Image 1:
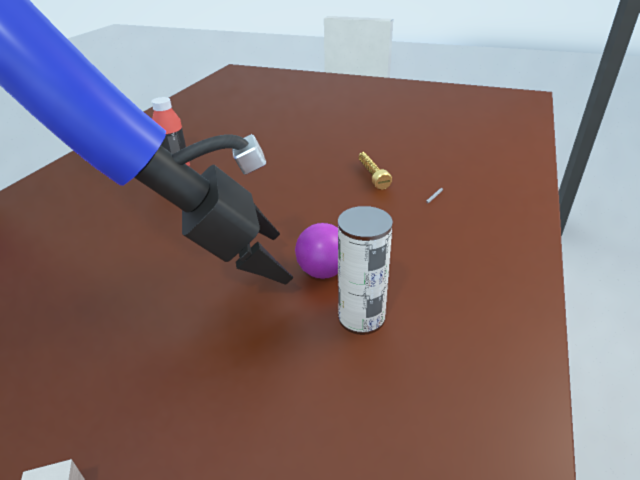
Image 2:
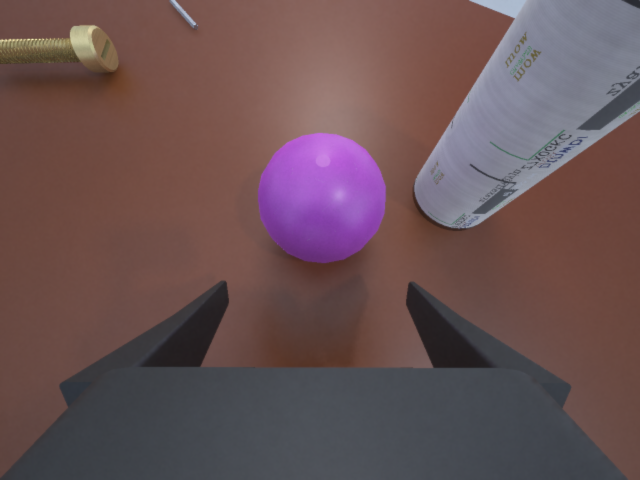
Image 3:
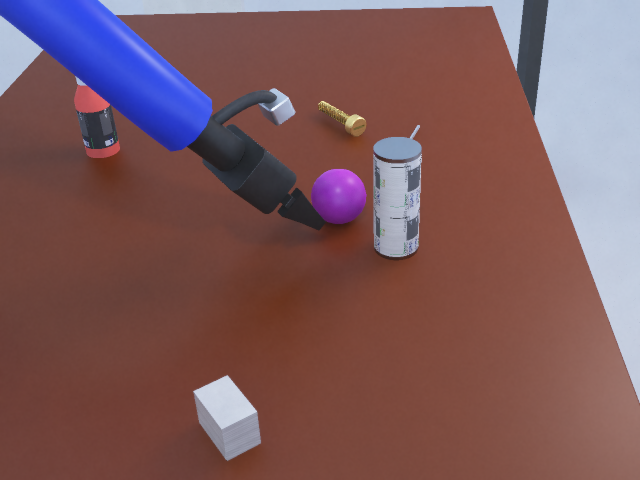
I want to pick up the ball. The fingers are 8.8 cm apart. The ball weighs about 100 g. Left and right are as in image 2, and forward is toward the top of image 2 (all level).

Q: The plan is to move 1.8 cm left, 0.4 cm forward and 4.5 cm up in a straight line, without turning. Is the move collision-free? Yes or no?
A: Yes
